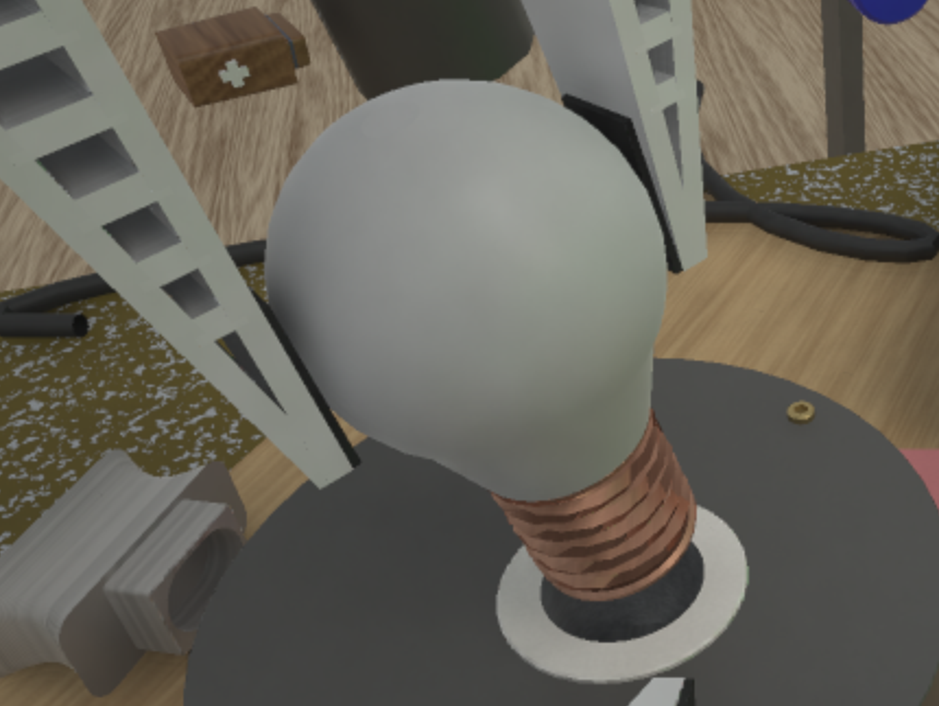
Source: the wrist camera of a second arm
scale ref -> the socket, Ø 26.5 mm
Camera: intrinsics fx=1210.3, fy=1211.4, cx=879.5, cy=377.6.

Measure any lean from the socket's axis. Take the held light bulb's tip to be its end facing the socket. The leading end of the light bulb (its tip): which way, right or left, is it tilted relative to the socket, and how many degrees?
Right, 11°
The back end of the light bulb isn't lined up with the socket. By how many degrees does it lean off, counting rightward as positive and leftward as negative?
-11°
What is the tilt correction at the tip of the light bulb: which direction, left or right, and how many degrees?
Left, 11°
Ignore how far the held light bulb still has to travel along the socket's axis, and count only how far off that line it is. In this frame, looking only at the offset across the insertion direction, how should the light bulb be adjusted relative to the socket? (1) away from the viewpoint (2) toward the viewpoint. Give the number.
1
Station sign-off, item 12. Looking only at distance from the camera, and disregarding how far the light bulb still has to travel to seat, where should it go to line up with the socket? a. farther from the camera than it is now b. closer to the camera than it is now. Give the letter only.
a
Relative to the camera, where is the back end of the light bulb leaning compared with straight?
Toward the camera
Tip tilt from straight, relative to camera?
6° away from the camera.
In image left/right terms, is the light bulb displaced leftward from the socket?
No
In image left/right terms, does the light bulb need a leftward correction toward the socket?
Yes
